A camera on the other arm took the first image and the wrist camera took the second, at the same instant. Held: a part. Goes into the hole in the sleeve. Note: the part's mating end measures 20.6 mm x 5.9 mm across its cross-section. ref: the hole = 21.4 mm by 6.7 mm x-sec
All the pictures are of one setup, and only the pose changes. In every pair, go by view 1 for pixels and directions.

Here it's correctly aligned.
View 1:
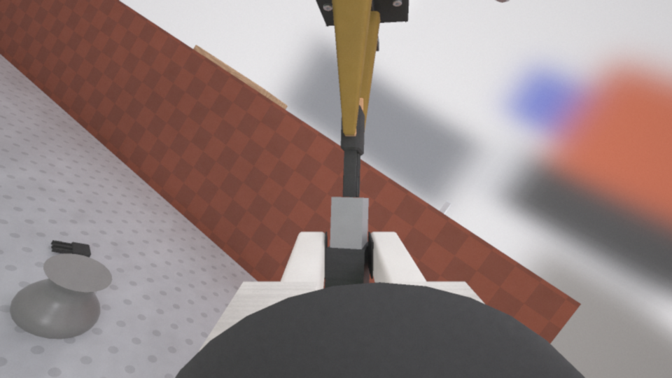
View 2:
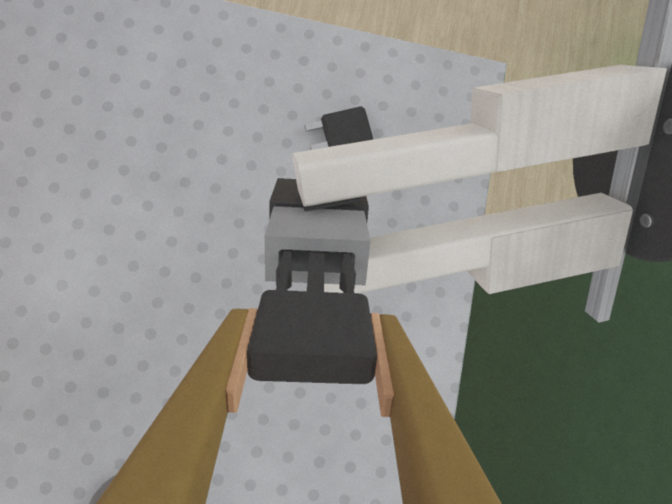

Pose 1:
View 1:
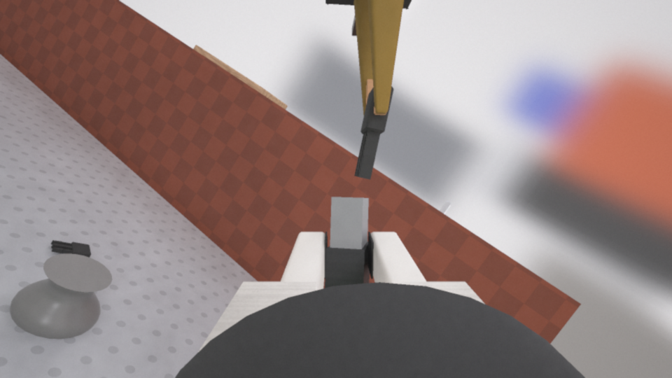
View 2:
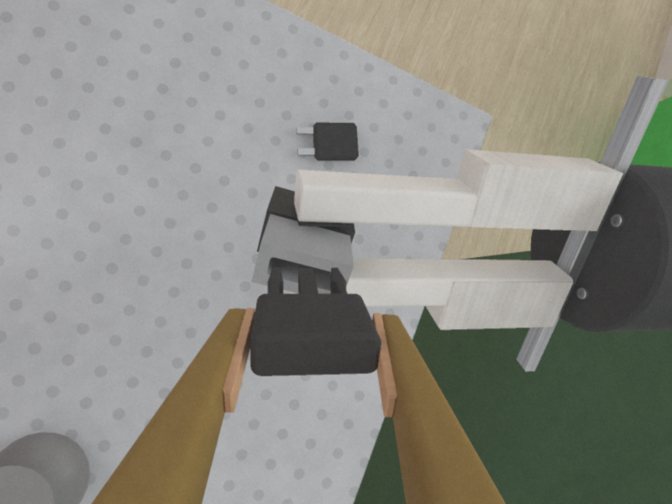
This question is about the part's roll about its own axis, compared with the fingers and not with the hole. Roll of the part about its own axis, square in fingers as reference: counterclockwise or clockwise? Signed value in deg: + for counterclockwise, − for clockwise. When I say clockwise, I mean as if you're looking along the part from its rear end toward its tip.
0

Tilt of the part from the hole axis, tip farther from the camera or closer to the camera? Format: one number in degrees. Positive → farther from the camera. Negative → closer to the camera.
4

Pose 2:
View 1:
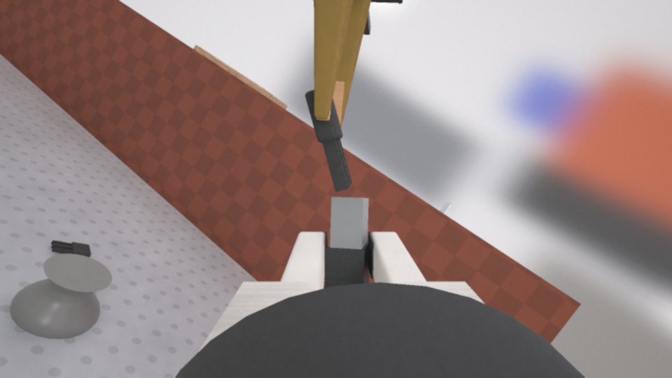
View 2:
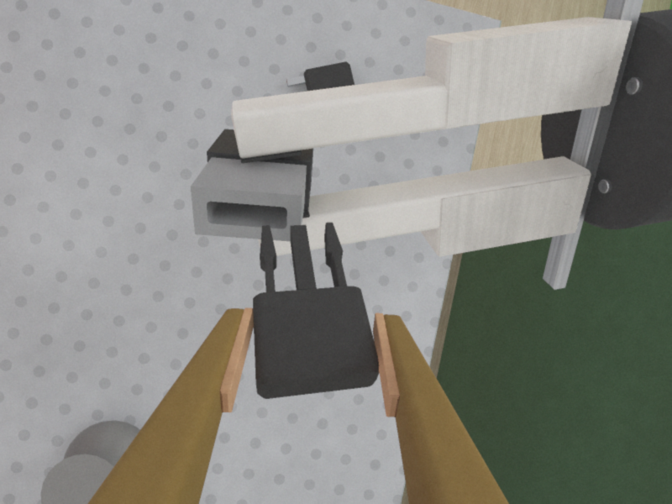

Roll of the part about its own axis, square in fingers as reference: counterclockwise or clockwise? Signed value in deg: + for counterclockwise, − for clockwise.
-1

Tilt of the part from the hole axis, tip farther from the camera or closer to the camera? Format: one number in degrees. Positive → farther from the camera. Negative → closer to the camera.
8
